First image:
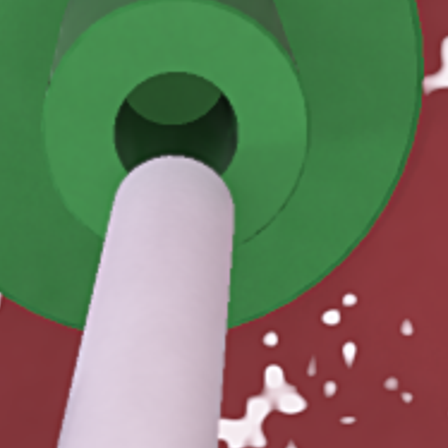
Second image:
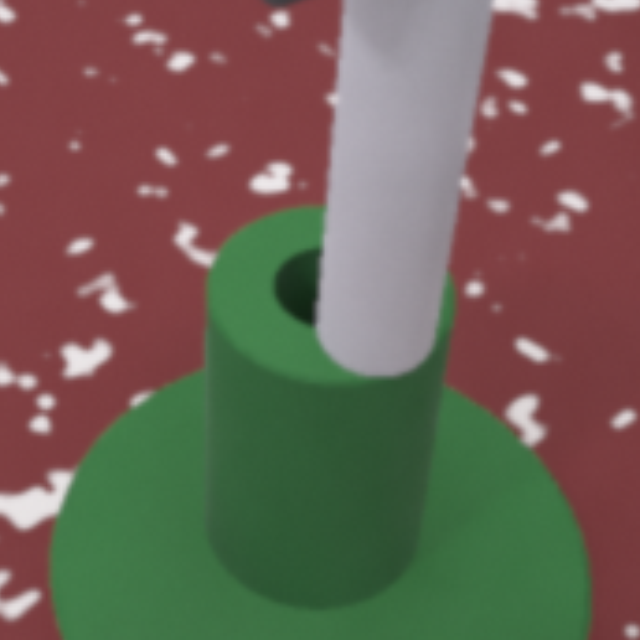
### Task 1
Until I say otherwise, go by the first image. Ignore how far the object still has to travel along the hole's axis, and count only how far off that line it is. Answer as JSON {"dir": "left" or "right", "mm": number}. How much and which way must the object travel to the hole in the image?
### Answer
{"dir": "right", "mm": 1}
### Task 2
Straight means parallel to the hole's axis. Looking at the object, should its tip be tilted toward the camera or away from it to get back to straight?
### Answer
away
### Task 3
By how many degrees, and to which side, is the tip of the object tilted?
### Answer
4° to the right
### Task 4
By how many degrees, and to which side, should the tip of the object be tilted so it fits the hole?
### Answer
4° to the left
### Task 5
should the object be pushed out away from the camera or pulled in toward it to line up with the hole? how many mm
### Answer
pulled in toward the camera, 7 mm
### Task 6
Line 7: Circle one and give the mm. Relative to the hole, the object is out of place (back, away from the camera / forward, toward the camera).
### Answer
Back, away from the camera, 7 mm
